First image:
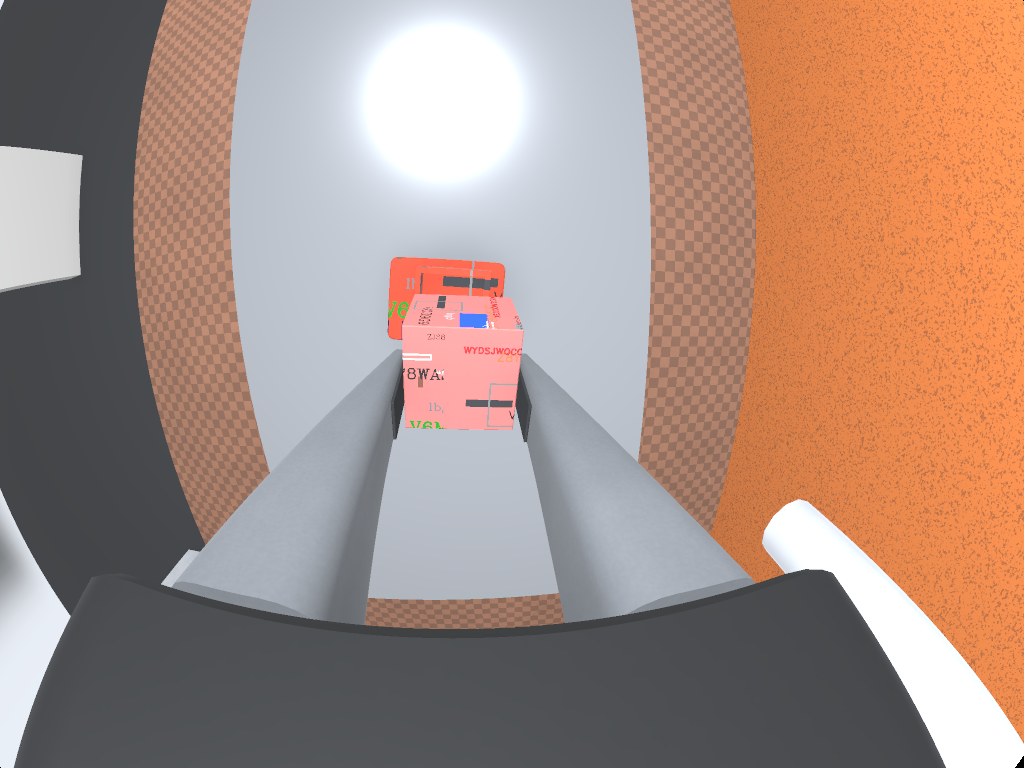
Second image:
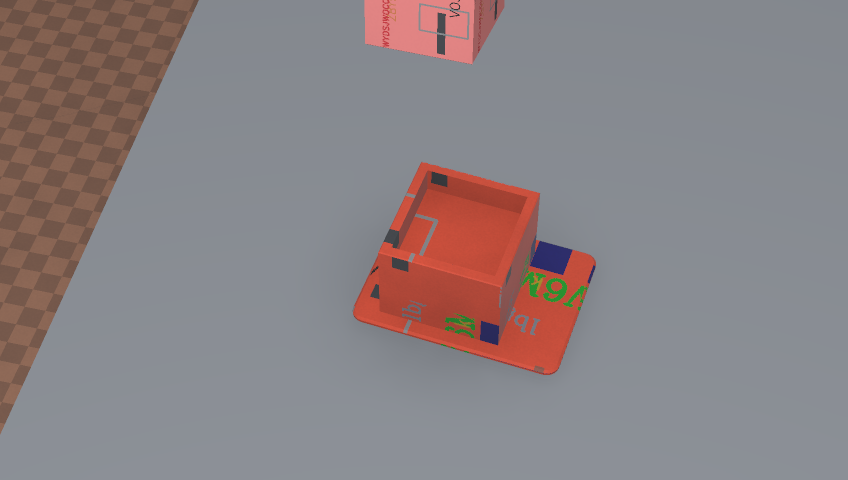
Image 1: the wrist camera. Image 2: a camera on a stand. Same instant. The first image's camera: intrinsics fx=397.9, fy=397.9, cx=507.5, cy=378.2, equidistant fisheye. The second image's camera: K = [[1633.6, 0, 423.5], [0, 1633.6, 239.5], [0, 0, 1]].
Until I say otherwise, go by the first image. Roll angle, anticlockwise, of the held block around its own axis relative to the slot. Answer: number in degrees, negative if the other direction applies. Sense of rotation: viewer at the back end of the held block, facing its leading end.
+1
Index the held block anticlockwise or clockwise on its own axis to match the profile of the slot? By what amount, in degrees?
1° clockwise
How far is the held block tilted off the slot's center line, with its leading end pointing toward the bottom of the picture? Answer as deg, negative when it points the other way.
-11
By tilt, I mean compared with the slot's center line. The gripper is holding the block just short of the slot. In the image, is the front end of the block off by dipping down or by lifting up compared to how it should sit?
up
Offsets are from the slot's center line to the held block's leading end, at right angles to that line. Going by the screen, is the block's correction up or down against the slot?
The correction is up on the screen.
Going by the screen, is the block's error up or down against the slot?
The error is down on the screen.
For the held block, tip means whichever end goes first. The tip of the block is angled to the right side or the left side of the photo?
It is angled to the left side.
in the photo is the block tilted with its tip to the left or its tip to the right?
left
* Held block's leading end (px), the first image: [460, 339]
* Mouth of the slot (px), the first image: [450, 306]
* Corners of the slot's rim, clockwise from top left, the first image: [420, 273], [485, 277], [480, 340], [417, 336]
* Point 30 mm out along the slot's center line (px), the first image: [446, 312]
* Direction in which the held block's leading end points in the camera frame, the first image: [-0.11, -0.46, 0.88]
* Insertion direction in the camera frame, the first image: [-0.07, -0.29, 0.96]
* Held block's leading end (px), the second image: [435, 25]
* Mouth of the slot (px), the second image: [460, 221]
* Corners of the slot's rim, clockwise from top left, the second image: [427, 170], [527, 197], [495, 276], [391, 247]
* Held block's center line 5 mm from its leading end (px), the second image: [436, 12]
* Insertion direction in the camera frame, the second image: [0.00, 0.63, 0.78]
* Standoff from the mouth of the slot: 93.4 mm
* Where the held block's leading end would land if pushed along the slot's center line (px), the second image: [433, 210]
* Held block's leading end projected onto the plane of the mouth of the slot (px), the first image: [468, 311]
